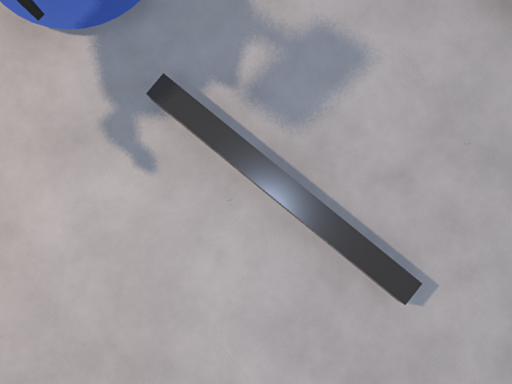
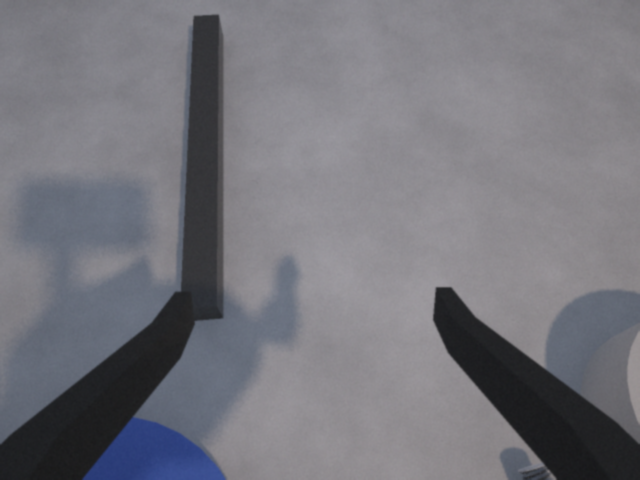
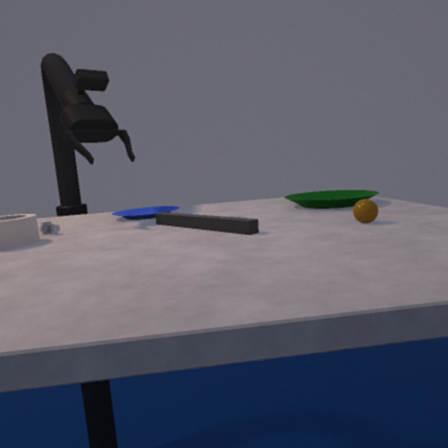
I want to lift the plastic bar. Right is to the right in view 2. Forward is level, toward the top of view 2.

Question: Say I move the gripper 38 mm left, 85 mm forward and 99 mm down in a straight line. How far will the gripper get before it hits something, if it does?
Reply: All the way
